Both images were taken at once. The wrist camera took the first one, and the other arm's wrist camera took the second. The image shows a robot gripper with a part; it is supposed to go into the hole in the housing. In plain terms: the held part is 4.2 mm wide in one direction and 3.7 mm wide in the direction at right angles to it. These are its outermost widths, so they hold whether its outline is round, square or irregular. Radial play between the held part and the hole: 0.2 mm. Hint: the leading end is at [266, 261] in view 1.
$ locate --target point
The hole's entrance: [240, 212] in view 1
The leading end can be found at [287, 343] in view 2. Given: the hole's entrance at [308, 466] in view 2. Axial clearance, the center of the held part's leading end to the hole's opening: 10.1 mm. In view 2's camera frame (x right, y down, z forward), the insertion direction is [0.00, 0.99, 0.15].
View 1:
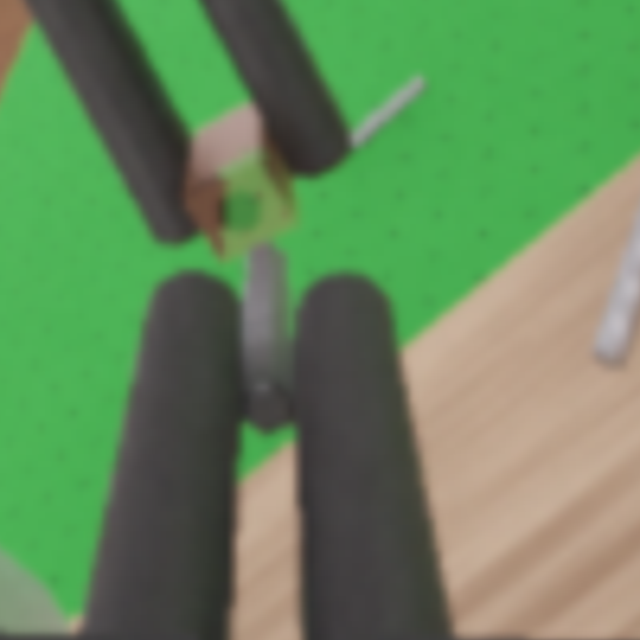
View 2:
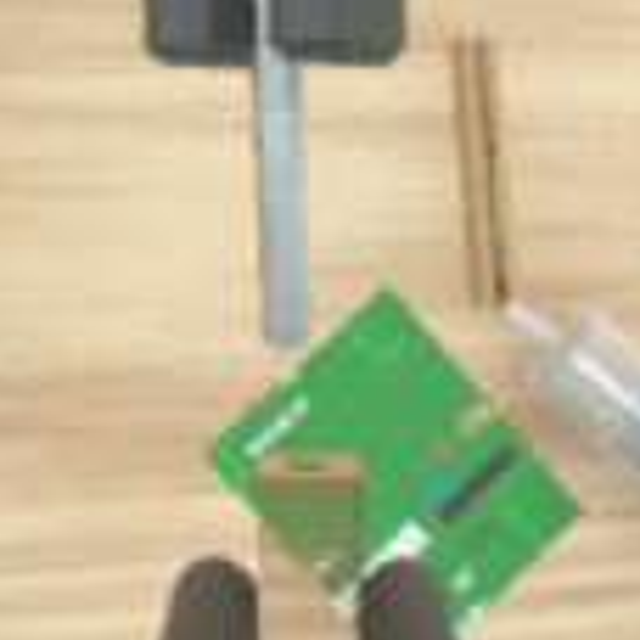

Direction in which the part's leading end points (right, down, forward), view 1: [0.00, -0.14, 0.99]
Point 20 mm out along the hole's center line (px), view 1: [235, 290]

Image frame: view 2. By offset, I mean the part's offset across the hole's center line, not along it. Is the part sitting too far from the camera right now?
Yes

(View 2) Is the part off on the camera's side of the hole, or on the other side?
the other side
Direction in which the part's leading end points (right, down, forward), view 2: [0.04, 0.98, 0.19]

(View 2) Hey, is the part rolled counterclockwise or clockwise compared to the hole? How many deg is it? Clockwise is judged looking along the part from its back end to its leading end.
Hard to tell from this view: somewhere between 17° clockwise and 19° counterclockwise. A closer look or another angle would help.
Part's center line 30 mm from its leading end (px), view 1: [268, 389]

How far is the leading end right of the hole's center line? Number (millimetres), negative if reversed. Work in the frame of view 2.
-2

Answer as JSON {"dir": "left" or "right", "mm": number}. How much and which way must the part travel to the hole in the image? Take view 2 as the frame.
{"dir": "right", "mm": 2}

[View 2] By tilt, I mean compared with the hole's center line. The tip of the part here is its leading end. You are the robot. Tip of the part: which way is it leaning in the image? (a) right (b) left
a

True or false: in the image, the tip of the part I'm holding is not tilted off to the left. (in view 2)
True
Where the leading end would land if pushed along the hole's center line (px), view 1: [266, 224]
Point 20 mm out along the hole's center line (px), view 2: [308, 229]
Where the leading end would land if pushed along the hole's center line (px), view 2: [287, 459]

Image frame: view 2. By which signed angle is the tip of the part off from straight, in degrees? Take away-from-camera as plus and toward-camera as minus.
+2°

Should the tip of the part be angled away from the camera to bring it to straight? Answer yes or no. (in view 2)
no
